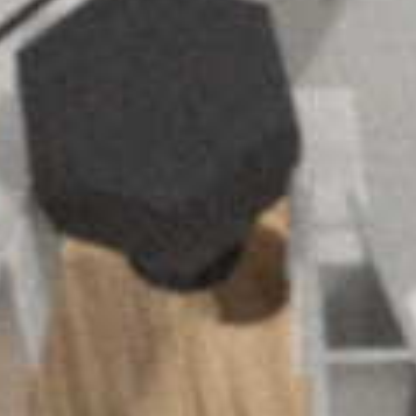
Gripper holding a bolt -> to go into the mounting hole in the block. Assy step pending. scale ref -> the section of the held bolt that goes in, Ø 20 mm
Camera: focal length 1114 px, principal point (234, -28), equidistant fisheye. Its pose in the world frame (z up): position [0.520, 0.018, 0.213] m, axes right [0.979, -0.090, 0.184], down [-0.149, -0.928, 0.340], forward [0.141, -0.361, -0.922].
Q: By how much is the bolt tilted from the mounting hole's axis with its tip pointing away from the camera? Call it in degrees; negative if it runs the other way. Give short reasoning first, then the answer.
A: Tip at (184, 237)
50 mm back along its center line: (154, 97)
If it were straight, that would be at (180, 77)
The difference has a component of 20.3 px closer to the camera
At about 7.41 px/mm, that's 20.3 / 7.41 = 2.7 mm
Its rear end leans asin(2.7 / 50) = 3° that way, so its tip points farther from the camera
Final answer: +3
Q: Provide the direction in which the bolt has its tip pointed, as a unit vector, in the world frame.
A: [0.07, -0.81, -0.59]
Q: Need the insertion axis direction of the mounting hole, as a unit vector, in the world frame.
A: [0.00, -0.83, -0.56]
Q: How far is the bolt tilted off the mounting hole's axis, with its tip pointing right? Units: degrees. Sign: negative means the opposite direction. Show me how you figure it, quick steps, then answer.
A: Tip at (184, 237)
50 mm back along its center line: (154, 97)
If it were straight, that would be at (180, 77)
The difference has a component of 24.4 px left
At about 8.53 px/mm, that's 24.4 / 8.53 = 2.9 mm
Its rear end leans asin(2.9 / 50) = 3° that way, so its tip points right
Final answer: +3
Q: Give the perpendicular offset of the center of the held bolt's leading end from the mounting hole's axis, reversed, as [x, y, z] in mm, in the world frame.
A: [10.0, 1.1, -1.6]
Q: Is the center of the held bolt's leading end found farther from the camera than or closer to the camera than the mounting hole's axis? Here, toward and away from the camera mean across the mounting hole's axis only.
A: Closer
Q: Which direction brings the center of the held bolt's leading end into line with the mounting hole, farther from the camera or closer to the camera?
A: Farther
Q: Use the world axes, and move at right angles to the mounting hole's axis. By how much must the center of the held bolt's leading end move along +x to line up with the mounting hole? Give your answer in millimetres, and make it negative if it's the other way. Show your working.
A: Move right ≈ 9.3 mm, along [0.97, -0.12, 0.19]
Move farther from the camera ≈ 4.1 mm, along [0.22, 0.54, -0.81]
x: 9.3 × 0.97 + 4.1 × 0.22 = 9.9 mm
Final answer: +9.9
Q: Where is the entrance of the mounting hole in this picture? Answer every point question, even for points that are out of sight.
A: (239, 266)
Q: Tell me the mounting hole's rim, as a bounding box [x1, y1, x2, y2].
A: [180, 212, 299, 323]
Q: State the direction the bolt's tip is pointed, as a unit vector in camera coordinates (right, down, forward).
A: [0.03, 0.54, 0.84]
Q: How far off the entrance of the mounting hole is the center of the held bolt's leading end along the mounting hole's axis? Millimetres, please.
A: 23.3 mm
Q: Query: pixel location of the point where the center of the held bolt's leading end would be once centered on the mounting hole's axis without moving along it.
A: (244, 215)
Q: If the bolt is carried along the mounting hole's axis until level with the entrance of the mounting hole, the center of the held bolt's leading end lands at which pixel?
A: (186, 286)
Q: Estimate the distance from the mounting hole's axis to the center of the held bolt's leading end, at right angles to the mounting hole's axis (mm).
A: 10.2 mm
